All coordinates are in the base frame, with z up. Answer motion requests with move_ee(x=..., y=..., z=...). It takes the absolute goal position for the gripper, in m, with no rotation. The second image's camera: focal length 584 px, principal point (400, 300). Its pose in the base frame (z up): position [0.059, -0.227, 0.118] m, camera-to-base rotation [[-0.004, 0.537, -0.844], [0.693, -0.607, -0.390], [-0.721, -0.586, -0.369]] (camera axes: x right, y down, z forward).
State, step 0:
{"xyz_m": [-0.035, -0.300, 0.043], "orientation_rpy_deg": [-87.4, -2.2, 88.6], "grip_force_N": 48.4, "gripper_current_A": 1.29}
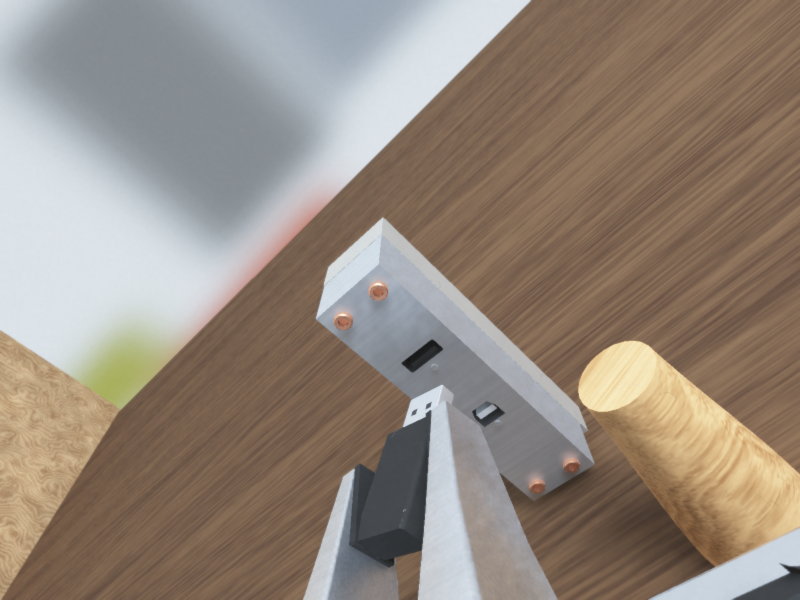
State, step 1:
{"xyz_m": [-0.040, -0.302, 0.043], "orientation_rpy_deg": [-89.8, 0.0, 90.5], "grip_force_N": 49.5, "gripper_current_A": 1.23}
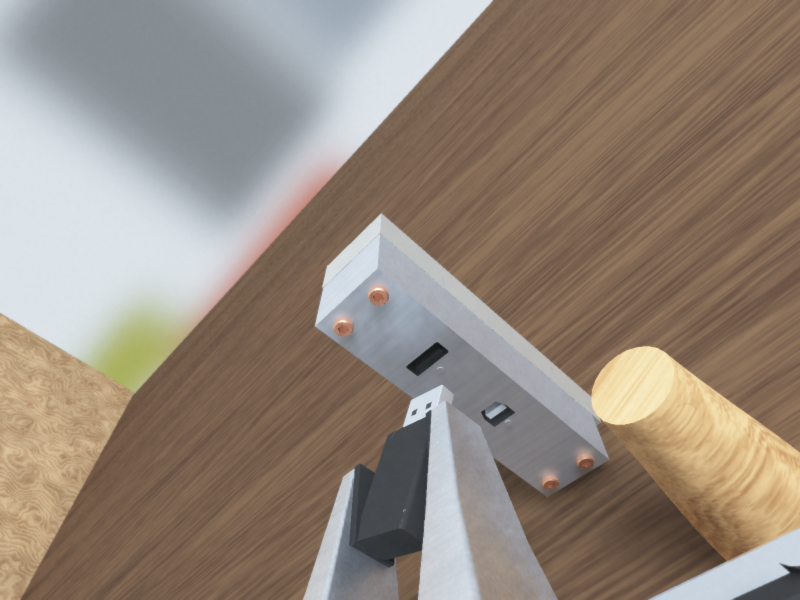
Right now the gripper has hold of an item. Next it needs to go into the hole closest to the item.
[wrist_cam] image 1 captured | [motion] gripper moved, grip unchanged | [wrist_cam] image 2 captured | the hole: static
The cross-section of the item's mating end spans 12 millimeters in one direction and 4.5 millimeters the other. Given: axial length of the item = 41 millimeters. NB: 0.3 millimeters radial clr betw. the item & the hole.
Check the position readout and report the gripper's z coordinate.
0.043
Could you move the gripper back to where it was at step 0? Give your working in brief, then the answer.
Now at [-0.040, -0.302, 0.043]
Move by [0.005, 0.002, 0.000]
x: -0.040 + 0.005 = -0.035
y: -0.302 + 0.002 = -0.300
z: 0.043 + 0.000 = 0.043
Final answer: move_ee(x=-0.035, y=-0.300, z=0.043)
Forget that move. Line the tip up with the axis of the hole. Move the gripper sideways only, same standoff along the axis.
move_ee(x=-0.040, y=-0.302, z=0.044)
